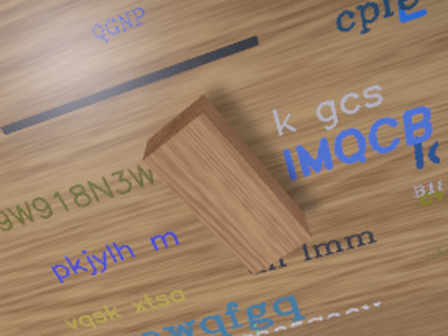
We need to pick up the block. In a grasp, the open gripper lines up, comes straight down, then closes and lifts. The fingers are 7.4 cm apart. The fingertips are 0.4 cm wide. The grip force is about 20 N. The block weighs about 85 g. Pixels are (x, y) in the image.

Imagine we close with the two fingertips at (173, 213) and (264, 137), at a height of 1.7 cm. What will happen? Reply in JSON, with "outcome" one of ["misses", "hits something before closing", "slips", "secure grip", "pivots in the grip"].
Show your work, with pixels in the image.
Way in: clear.
The fingers overlap it by 1.3 cm from their tips.
Width at the pads: 4.4 cm
Once gripped, the pads press on it head-on.
Weight: about 85 g
Center of mass: (230, 189), 1.3 cm horizontally from the middle of where it's gripped
The pads can hold that.
Answer: {"outcome": "secure grip"}
